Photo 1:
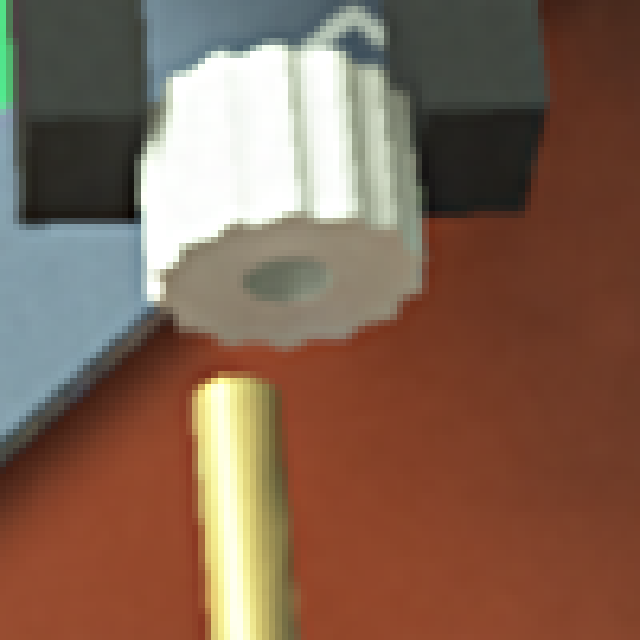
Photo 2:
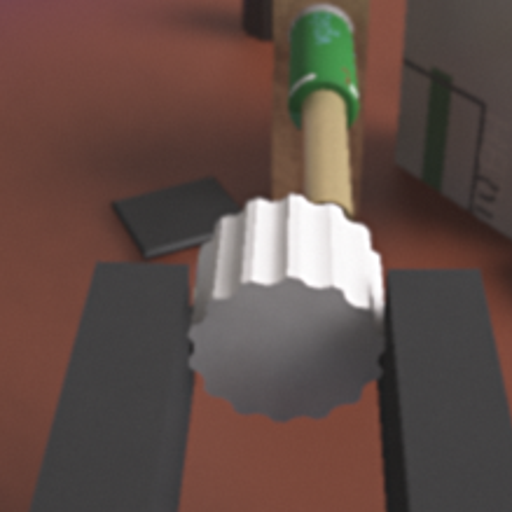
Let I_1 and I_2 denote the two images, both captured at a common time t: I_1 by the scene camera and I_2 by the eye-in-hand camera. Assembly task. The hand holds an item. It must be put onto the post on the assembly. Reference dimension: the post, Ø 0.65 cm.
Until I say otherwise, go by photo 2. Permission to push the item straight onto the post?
No. Shift the item 5 mm right. Then slide it straight on.
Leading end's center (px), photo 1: (288, 280)
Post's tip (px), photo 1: (237, 399)
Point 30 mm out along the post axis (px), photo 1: (211, 61)
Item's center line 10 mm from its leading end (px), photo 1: (278, 168)
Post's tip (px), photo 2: (326, 222)
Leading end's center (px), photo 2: (288, 270)
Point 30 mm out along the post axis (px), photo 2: (330, 392)
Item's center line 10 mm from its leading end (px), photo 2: (287, 326)
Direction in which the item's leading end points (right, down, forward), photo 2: [0.02, -0.48, 0.88]
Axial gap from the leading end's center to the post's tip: 10 mm
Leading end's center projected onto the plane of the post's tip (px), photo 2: (289, 221)
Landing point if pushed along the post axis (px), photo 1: (298, 397)
